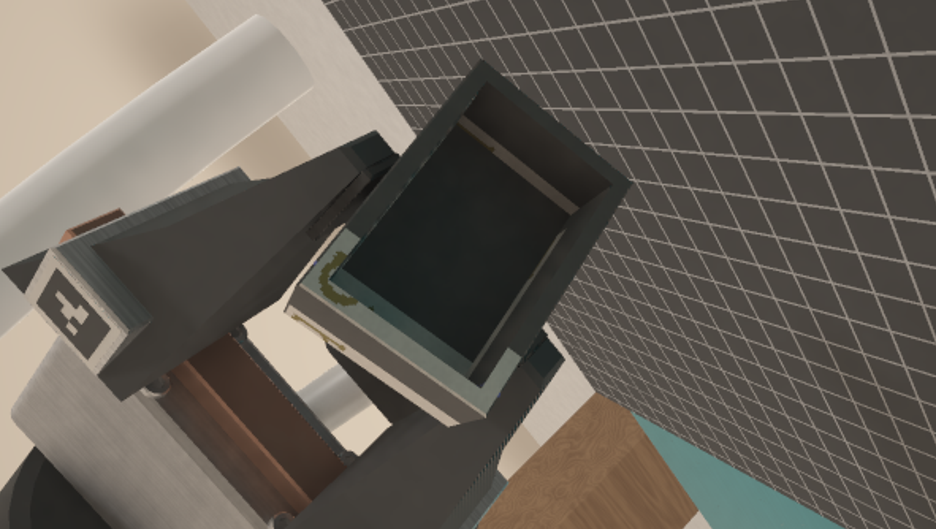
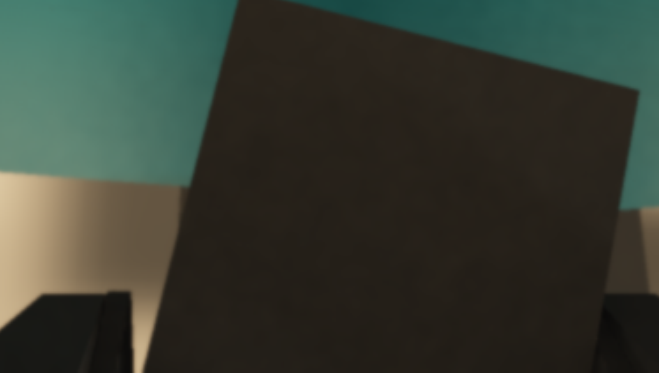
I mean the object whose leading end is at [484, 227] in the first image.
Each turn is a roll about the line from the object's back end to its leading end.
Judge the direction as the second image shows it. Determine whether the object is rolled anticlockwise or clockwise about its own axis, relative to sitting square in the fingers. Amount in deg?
Clockwise, 14 deg
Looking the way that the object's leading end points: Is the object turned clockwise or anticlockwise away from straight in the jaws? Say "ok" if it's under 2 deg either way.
Clockwise
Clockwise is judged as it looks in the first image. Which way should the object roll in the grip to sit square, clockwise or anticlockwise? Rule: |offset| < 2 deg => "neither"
Clockwise
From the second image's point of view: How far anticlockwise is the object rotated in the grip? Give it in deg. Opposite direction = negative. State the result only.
-14
